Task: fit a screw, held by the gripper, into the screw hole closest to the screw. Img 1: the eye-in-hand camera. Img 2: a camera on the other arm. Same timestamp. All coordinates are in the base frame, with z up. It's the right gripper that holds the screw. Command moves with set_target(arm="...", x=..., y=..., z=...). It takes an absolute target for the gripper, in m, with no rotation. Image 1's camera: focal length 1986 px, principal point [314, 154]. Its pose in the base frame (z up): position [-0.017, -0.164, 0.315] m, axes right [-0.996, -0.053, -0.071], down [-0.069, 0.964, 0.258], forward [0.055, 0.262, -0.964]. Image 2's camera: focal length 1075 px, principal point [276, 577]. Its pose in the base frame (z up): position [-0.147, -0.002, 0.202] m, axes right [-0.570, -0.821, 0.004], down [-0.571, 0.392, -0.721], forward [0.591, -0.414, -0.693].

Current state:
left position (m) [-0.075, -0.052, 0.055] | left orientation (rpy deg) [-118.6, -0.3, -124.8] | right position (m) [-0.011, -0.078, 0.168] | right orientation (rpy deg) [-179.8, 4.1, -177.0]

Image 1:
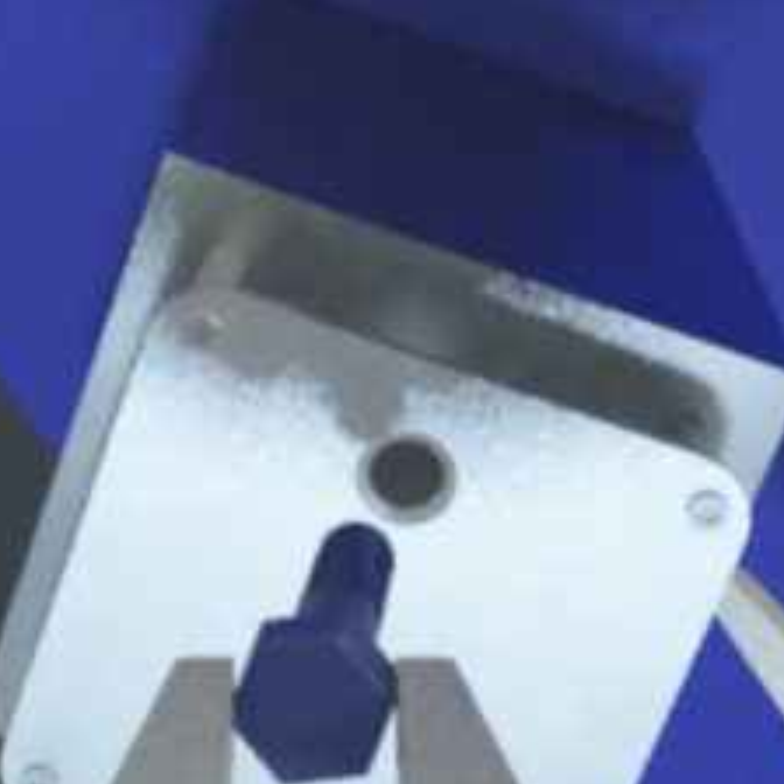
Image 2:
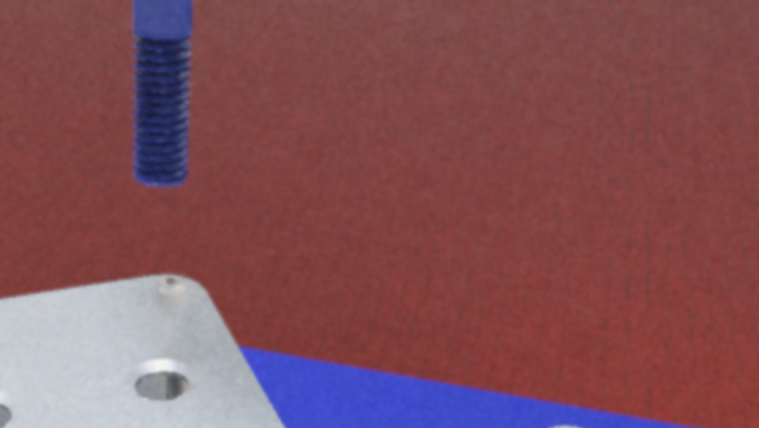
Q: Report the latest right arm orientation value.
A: [-179.8, 4.1, -177.0]
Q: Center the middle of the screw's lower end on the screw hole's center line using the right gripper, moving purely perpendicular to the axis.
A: set_target(arm="right", x=-0.015, y=-0.073, z=0.168)
